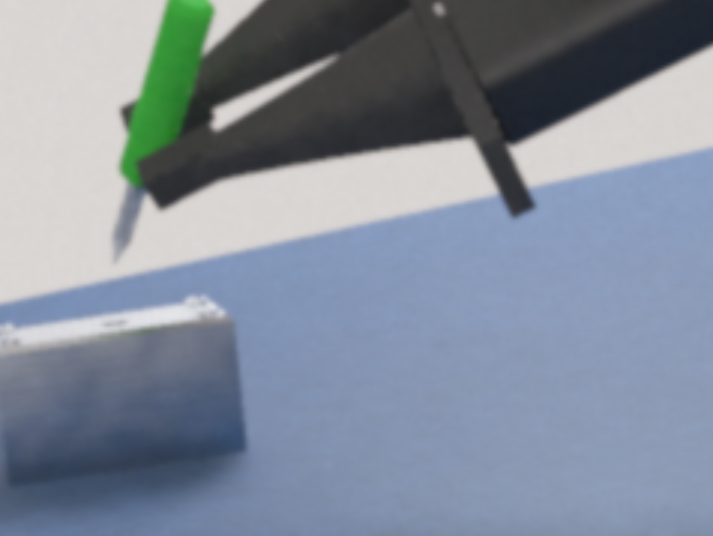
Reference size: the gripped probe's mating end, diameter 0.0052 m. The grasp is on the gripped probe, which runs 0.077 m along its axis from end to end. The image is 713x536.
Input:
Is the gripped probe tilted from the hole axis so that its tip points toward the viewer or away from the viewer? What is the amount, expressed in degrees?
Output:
away, 28°
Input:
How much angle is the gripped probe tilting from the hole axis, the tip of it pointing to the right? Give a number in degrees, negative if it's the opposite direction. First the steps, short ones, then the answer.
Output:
Tip at [113, 264]
50 mm back along its center line: [164, 96]
If it were straight, that would be at [90, 61]
The difference has a component of 68.0 px to the right
At about 4.18 px/mm, that's 68.0 / 4.18 = 16.3 mm
Its top leans asin(16.3 / 50) = 19° that way, so its tip points to the left
=> -19
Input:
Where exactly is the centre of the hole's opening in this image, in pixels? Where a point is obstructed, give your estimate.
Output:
[115, 323]
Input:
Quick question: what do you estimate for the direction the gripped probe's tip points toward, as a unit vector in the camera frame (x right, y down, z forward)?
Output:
[-0.21, 0.70, 0.68]
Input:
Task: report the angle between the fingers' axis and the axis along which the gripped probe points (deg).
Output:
50°
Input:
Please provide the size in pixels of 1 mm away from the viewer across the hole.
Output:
0.7
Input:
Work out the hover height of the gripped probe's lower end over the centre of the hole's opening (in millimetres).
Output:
14.9 mm
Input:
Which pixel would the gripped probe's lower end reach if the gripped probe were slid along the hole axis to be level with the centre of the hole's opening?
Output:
[120, 323]
